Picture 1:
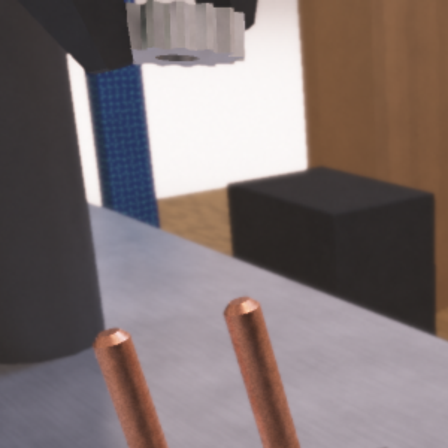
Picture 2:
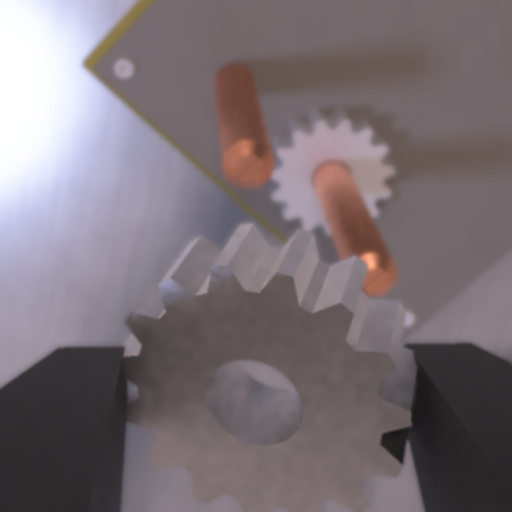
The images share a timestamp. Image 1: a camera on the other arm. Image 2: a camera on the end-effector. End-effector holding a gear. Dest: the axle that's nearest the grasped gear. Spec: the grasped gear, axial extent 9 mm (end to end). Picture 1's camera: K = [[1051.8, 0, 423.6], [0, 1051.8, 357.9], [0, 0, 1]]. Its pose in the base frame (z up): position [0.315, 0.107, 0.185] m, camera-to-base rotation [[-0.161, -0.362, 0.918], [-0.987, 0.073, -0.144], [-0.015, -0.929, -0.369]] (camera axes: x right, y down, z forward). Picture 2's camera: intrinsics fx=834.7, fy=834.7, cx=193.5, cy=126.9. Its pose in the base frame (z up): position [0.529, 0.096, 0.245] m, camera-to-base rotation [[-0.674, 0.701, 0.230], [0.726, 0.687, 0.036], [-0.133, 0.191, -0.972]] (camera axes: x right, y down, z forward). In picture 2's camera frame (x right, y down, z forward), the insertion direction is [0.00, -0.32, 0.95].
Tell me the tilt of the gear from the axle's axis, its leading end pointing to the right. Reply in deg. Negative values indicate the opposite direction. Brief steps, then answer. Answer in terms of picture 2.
Leading end at [276, 349]
10 mm back along its center line: [252, 407]
If it were straight, that would be at [286, 408]
The difference has a component of 33.8 px to the left
At about 10.34 px/mm, that's 33.8 / 10.34 = 3.3 mm
Its back end leans asin(3.3 / 10) = 19° that way, so its leading end points to the right
Final answer: 19

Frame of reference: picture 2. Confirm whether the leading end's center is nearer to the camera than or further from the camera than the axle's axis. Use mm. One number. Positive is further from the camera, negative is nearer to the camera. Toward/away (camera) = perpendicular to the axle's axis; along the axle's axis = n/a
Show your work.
Picture 2: leading end at [276, 349], axle at [249, 168]
Picture 1: leading end at [177, 58], axle at [239, 300]
Let g be the gap along the axis, d the offset away from picture 2's camera, and s the offset to the right in picture 2
s ≈ -0.6 mm
In picture 2 it looks 19.7 mm out along the axis: 0.37 g + 0.93 d + 0.01 s = 19.7
In picture 1 it looks 55.1 mm out along the axis: 0.95 g + 0.2 d - 0.22 s = 55.1
Solving: g = 58.3 mm, d = -2.0 mm
Final answer: -2.0

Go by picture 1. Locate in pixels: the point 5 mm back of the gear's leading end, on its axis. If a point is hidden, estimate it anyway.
[176, 34]

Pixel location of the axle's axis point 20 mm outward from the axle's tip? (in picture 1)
[216, 222]

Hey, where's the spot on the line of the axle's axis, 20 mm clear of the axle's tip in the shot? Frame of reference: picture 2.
[258, 216]

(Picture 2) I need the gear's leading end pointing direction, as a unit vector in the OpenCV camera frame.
[0.33, -0.32, 0.89]

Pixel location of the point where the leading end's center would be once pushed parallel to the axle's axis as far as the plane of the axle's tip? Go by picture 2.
[244, 159]

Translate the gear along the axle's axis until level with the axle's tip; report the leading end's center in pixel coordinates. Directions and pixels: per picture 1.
[246, 299]
